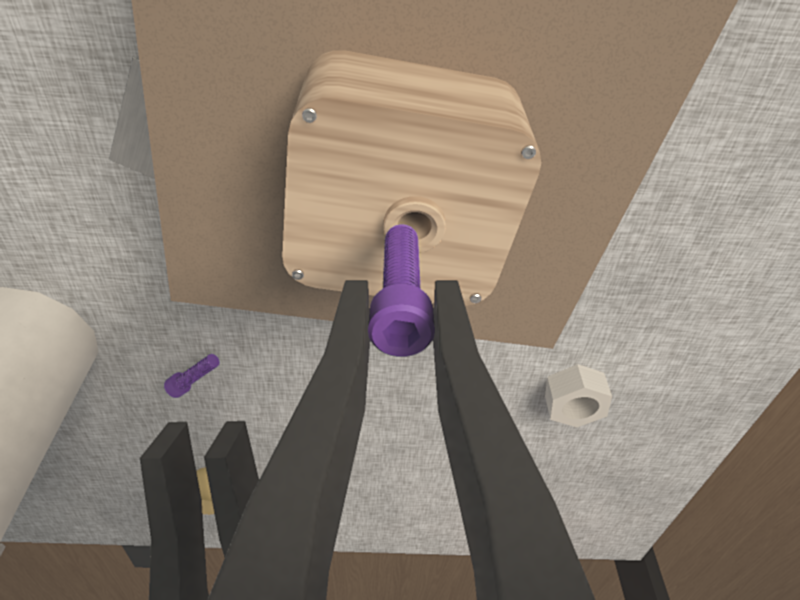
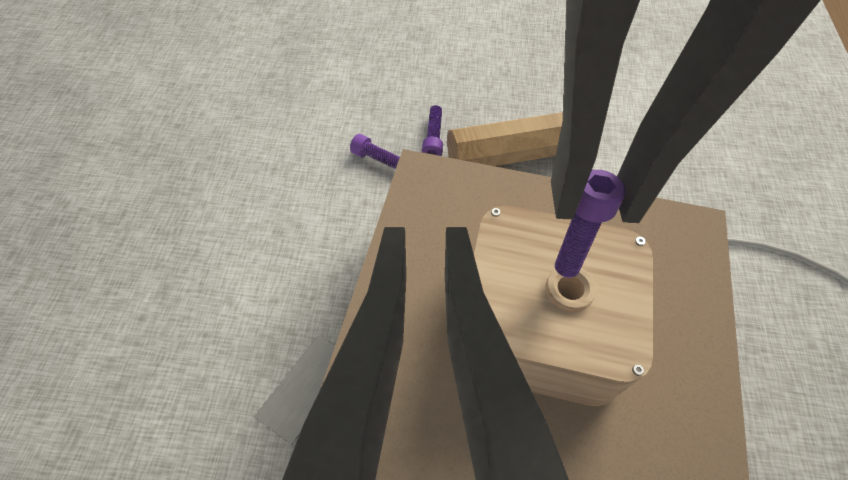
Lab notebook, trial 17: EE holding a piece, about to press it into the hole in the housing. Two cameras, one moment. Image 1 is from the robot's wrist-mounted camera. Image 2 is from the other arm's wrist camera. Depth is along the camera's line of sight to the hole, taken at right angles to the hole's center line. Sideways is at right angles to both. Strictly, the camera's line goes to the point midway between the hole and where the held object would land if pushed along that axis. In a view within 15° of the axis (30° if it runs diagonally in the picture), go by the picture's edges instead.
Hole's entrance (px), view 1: (414, 229)

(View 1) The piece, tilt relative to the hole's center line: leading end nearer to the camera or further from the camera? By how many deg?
Further, 7°

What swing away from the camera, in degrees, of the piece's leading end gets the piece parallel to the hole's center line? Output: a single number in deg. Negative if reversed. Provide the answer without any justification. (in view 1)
-7
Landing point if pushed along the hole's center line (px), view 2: (561, 278)
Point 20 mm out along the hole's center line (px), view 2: (586, 261)
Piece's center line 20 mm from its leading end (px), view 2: (580, 234)
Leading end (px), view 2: (566, 267)
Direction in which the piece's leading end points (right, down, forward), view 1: [0.00, -0.58, 0.82]
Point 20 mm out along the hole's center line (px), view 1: (415, 270)

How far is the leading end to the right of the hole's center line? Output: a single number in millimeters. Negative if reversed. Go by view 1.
-4.0

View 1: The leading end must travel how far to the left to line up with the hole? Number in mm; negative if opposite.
-4.0

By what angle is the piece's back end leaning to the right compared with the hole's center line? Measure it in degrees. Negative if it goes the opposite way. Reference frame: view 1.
0
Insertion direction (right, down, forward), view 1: [0.00, -0.68, 0.74]
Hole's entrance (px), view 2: (572, 285)

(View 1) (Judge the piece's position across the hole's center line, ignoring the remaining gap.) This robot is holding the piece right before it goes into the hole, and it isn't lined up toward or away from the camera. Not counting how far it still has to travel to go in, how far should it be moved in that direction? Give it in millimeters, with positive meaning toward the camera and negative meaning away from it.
-3.1 mm

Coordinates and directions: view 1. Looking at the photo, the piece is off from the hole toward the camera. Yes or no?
Yes
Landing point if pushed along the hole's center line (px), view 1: (401, 221)
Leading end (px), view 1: (401, 238)
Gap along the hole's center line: 8.9 mm
